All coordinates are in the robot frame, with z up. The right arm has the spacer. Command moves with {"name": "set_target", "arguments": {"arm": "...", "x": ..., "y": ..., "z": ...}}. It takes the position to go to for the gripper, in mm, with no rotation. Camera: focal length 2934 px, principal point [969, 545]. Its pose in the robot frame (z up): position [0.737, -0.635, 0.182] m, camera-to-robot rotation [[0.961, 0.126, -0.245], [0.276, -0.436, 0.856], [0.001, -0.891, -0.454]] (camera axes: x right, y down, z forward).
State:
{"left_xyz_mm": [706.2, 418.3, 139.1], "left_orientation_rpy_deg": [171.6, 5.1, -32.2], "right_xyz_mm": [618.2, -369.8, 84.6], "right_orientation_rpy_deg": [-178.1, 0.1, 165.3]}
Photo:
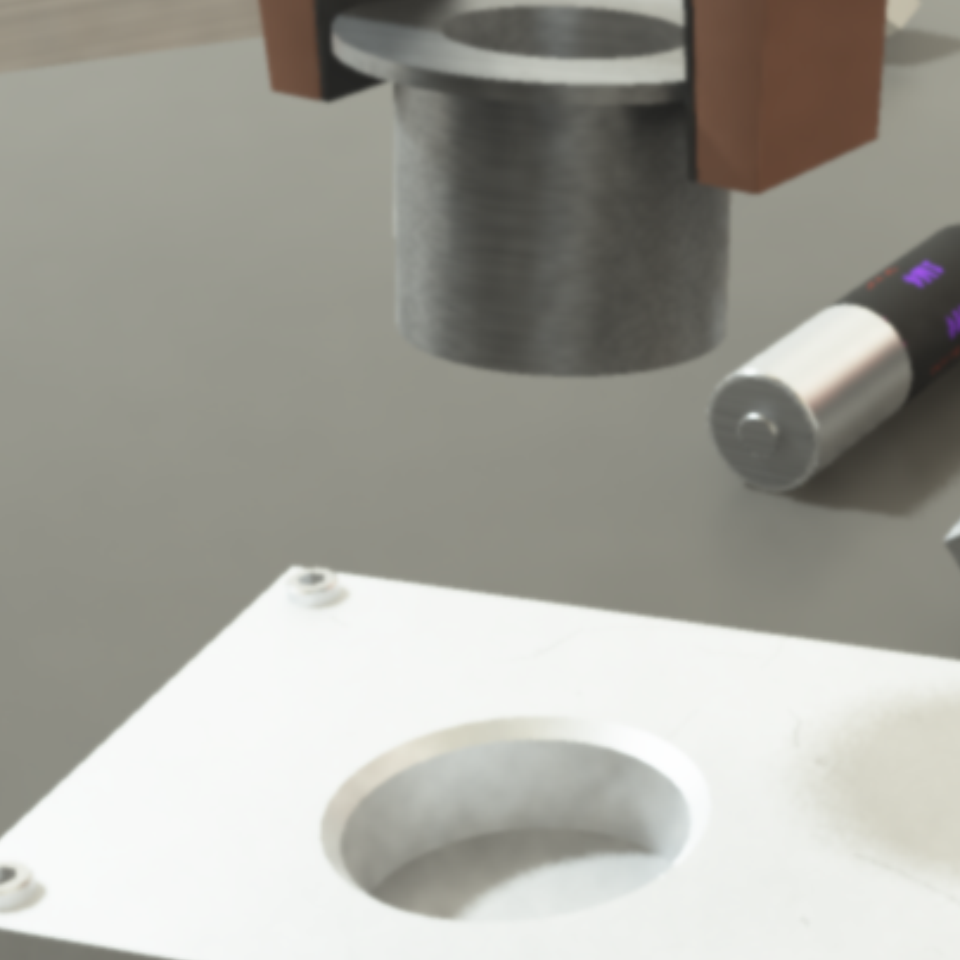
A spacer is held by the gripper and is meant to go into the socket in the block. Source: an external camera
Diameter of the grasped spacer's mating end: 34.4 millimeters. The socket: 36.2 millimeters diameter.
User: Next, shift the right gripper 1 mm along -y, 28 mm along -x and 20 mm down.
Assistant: {"name": "set_target", "arguments": {"arm": "right", "x": 590.2, "y": -370.8, "z": 64.6}}

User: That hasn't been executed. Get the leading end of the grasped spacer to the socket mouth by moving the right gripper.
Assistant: {"name": "set_target", "arguments": {"arm": "right", "x": 621.8, "y": -397.2, "z": 41.5}}
